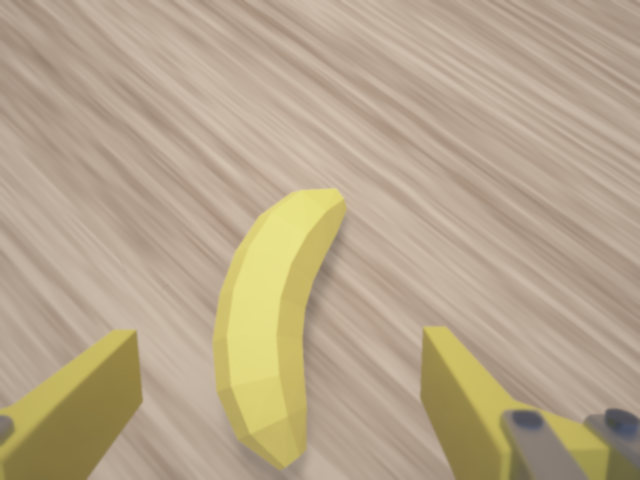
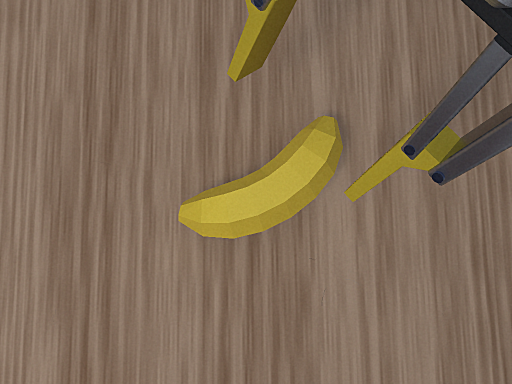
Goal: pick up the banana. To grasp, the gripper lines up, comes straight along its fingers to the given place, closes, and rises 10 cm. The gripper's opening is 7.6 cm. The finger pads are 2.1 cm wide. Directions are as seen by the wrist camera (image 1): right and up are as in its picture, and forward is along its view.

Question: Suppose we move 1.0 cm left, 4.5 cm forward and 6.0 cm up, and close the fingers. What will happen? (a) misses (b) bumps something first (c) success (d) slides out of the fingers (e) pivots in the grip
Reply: a

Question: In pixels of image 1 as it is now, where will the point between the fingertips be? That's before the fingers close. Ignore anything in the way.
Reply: [265, 170]
